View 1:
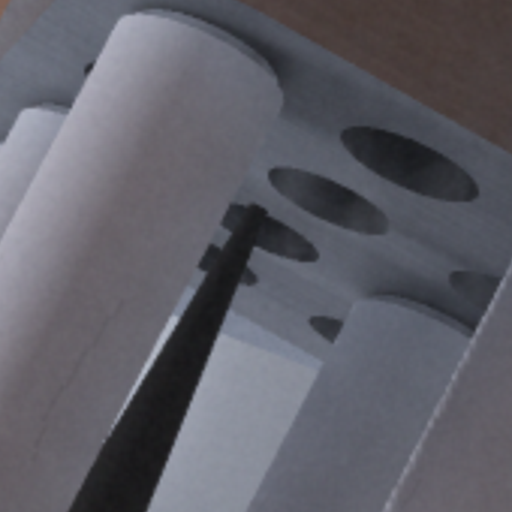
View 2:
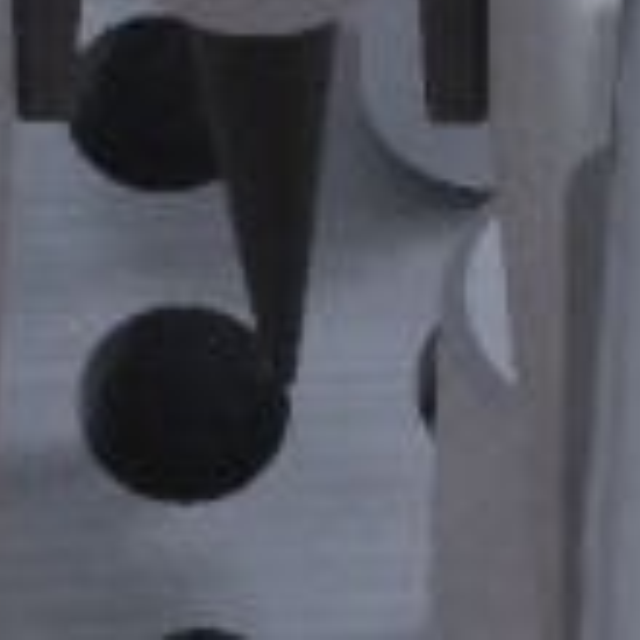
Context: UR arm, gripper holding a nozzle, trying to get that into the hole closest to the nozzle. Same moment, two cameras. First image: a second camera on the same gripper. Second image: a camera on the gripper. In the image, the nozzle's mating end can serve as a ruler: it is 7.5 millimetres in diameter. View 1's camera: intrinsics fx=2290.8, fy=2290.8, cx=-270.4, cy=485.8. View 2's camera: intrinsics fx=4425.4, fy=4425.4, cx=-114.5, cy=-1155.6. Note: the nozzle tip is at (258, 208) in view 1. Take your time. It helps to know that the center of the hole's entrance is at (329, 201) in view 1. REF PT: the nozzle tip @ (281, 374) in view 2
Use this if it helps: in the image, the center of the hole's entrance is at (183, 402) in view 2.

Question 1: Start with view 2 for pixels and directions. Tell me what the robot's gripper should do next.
Shift the nozzle 0.0046 m left. Then push it straight in.
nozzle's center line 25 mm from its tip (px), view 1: (108, 507)
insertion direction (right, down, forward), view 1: [0.47, -0.88, 0.07]
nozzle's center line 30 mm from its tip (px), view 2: (263, 20)
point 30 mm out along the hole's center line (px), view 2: (169, 55)
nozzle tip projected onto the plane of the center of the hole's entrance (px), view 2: (281, 408)
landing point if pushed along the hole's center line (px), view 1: (278, 170)
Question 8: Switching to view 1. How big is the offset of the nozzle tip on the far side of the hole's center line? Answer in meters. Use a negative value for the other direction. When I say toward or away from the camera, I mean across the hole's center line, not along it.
-0.0014
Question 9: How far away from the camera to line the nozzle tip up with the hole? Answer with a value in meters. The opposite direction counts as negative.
0.0014
